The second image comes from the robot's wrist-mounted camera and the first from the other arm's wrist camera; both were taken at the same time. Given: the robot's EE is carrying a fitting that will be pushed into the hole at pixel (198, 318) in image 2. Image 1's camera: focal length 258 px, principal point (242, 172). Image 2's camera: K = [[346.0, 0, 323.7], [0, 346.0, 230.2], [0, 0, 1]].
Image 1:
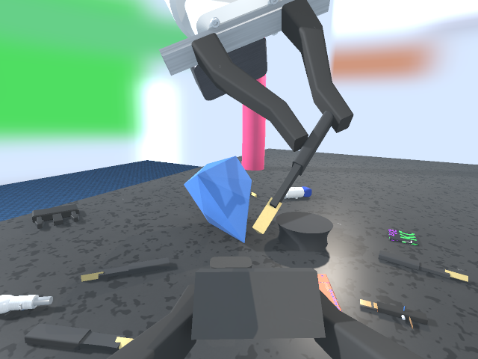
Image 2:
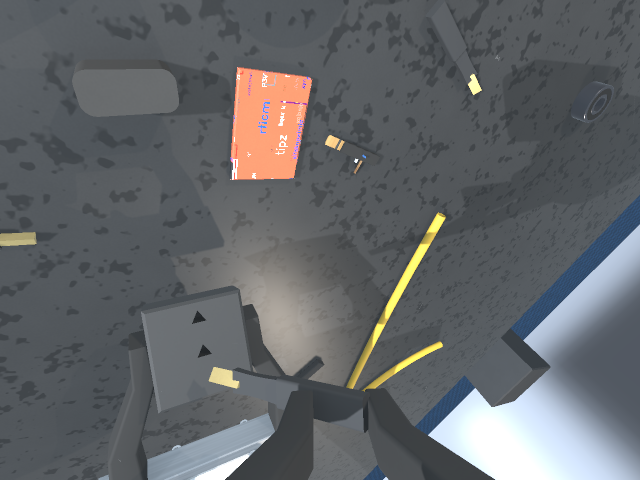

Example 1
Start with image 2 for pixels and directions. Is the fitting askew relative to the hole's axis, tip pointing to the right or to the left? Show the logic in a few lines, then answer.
Tip at (213, 374)
50 mm back along its center line: (339, 405)
If it were straight, that would be at (242, 451)
The difference has a component of 110.5 px to the right
At about 3.96 px/mm, that's 110.5 / 3.96 = 27.9 mm
Its rear end leans asin(27.9 / 50) = 34° that way, so its tip points to the left
Answer: left
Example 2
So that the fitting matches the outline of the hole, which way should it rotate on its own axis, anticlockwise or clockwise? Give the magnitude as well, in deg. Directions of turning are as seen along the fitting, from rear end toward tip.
anticlockwise, 8 degrees
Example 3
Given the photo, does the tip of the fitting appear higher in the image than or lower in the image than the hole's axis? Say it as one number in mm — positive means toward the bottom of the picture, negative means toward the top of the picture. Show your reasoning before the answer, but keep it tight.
Tip at (213, 374), hole at (198, 318)
Gap along the axis ≈ 13.8 mm
Pushed straight in, it lands at (209, 362)
Its miss has a component of 45.7 px toward the bottom of the picture
Scale that way ≈ 2.65 px/mm
Offset = 45.7 / 2.65 = 17.2 mm
Answer: 17.2
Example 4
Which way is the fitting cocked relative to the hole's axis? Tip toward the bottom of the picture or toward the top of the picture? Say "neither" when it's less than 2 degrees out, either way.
neither
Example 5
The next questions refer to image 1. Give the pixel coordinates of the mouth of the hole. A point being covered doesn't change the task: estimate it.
(252, 276)
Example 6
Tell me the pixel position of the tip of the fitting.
(257, 231)
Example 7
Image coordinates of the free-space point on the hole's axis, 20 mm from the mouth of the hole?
(251, 227)
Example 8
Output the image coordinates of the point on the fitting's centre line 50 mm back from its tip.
(319, 132)
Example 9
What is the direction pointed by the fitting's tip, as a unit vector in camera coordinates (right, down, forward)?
[-0.55, 0.77, -0.32]
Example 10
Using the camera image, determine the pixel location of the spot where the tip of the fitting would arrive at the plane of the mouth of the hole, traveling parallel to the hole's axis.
(259, 271)
